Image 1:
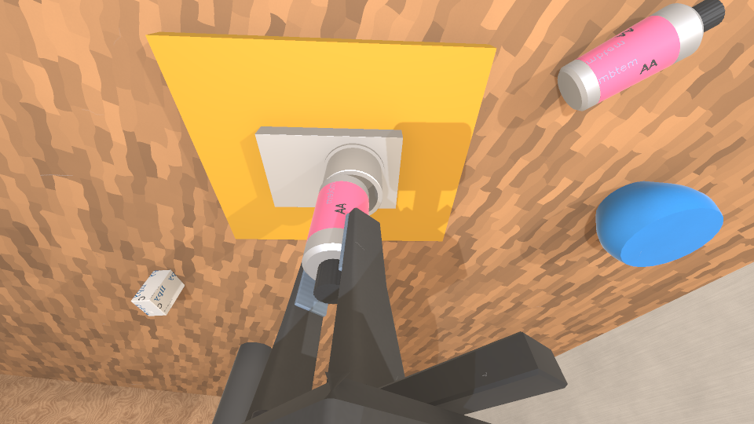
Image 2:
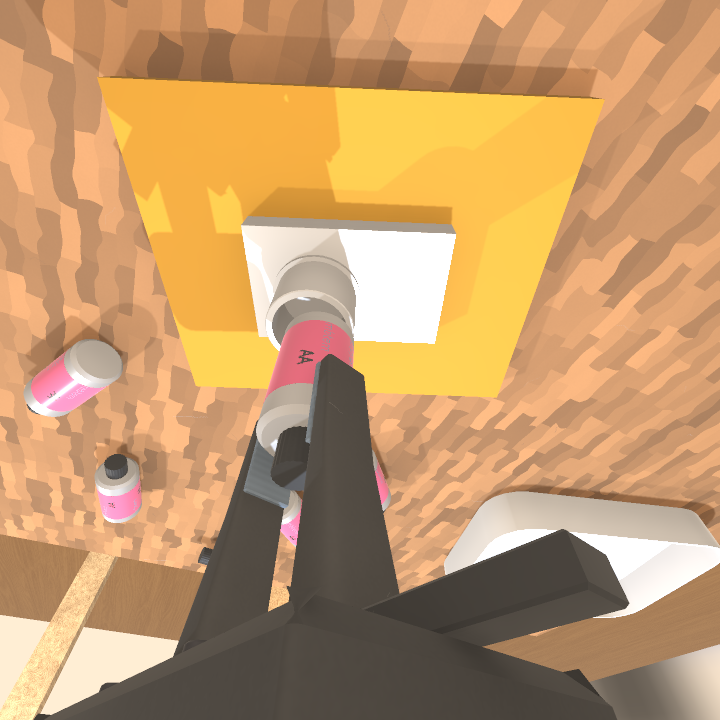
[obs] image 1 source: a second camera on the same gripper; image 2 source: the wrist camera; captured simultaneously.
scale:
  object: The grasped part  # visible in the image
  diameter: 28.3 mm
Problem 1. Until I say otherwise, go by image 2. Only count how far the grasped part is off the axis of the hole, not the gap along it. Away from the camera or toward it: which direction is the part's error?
Away from the camera.

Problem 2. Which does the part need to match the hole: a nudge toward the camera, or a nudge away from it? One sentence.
It needs a nudge toward the camera.

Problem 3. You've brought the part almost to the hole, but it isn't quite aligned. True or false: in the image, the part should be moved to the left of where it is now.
True

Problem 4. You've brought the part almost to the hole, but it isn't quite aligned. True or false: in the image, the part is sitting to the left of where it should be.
False
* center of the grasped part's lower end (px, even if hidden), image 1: [344, 193]
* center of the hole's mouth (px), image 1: [351, 196]
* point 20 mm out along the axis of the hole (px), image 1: [349, 219]
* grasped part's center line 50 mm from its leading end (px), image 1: [335, 262]
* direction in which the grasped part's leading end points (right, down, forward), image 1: [-0.02, -0.65, 0.76]
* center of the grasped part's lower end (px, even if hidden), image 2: [319, 338]
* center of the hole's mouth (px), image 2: [309, 330]
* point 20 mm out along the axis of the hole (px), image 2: [303, 360]
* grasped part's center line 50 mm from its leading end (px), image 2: [303, 432]
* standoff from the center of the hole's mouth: 0.001 m
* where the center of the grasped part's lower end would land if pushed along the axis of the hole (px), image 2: [320, 336]
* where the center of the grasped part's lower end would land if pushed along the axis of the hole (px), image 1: [344, 192]
